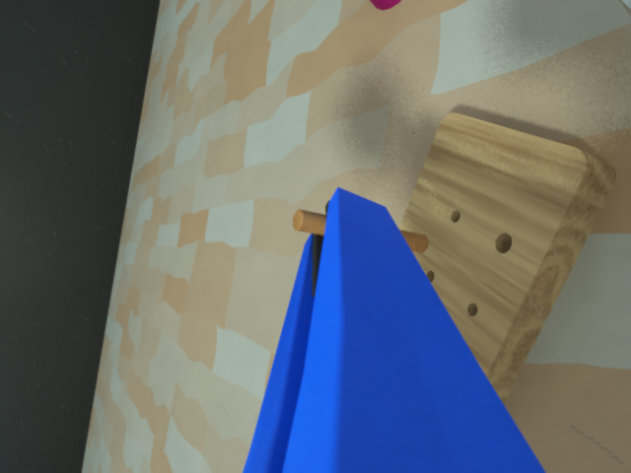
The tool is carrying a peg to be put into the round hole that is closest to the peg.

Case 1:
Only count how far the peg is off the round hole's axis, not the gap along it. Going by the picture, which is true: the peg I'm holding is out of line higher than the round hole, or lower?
lower
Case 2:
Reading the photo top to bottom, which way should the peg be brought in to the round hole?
Toward the top
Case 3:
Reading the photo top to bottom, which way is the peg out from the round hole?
Toward the bottom
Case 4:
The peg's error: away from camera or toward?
Toward the camera.
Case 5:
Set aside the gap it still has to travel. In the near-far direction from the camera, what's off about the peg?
It's too near the camera.
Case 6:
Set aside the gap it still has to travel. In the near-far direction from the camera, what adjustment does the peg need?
Move it farther from the camera.
